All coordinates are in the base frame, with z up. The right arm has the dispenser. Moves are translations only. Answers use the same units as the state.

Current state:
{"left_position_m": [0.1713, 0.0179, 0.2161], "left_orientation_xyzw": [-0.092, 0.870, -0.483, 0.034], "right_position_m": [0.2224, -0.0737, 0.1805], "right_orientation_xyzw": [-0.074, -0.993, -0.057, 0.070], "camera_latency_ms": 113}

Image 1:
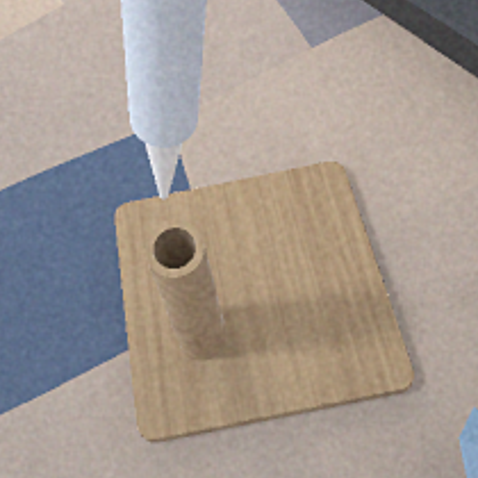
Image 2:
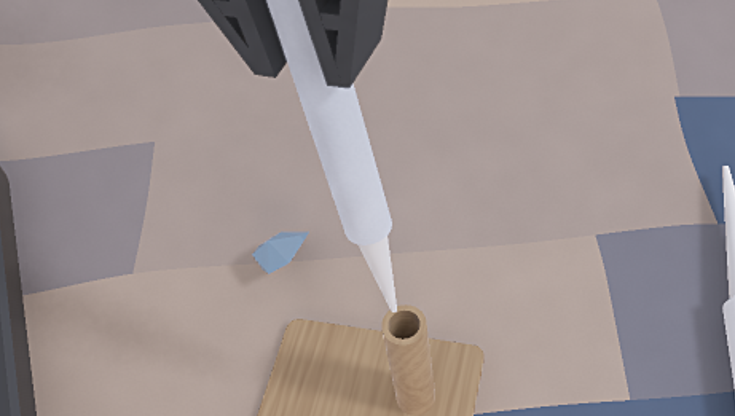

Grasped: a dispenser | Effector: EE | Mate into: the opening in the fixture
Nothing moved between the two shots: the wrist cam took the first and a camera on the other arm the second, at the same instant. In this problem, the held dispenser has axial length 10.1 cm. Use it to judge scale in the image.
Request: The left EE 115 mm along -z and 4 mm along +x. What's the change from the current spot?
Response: [0.0040, 0.0000, -0.1150]

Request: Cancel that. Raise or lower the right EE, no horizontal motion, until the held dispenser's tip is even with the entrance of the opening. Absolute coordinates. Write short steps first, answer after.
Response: Now at [0.2224, -0.0737, 0.1805]
Move by [0.0000, 0.0000, -0.0142]
x: 0.2224 + 0.0000 = 0.2224
y: -0.0737 + 0.0000 = -0.0737
z: 0.1805 - 0.0142 = 0.1663
So: [0.2224, -0.0737, 0.1663]

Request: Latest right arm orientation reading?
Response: [-0.074, -0.993, -0.057, 0.070]
